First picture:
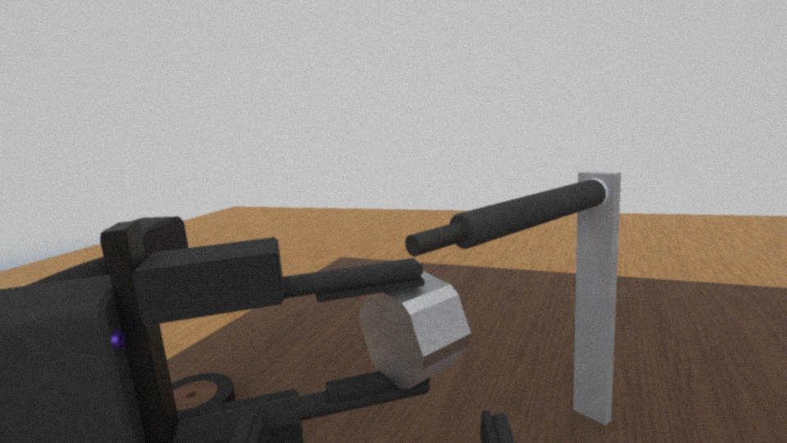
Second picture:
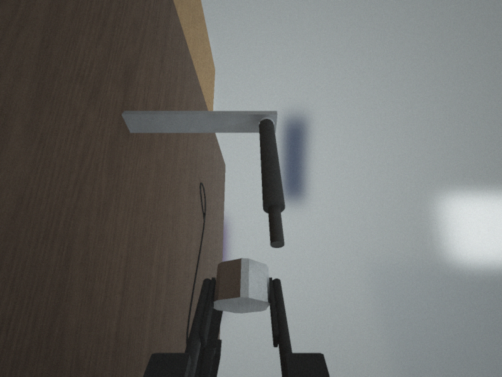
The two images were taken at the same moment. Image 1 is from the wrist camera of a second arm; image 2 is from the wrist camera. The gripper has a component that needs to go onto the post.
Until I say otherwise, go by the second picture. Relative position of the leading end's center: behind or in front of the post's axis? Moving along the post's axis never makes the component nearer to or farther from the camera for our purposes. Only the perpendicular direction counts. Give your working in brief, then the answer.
The second picture: leading end at (242, 269), post at (277, 244)
The first picture: leading end at (435, 317), post at (412, 245)
Let g be the gap along the axis, d the offset away from the second picture's camera, and s the offset to the right in the second picture
s ≈ -21.4 mm
In the second picture it looks 13.3 mm out along the axis: 0.89 g + 0.46 d + 0.04 s = 13.3
In the first picture it looks -0.8 mm out along the axis: 0.79 g - 0.58 d - 0.19 s = -0.8
Solving: g = 6.8 mm, d = 17.6 mm
=> Behind
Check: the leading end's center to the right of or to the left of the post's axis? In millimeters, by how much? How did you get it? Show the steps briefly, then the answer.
Leading end at (242, 269), post at (277, 244)
Gap along the axis ≈ 6.9 mm
Pushed straight on, it lands at (242, 258)
Its miss has a component of 35.1 px to the left
Scale that way ≈ 1.64 px/mm
Offset = 35.1 / 1.64 = 21.4 mm
=> 21.4 mm left
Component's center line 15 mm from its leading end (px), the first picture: (401, 332)
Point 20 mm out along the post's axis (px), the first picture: (368, 258)
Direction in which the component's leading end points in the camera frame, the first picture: [0.78, -0.19, 0.59]
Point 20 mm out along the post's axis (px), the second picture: (280, 280)
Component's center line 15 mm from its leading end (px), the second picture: (241, 295)
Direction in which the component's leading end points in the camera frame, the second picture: [0.00, -0.74, 0.68]
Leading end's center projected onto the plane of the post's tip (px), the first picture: (449, 311)
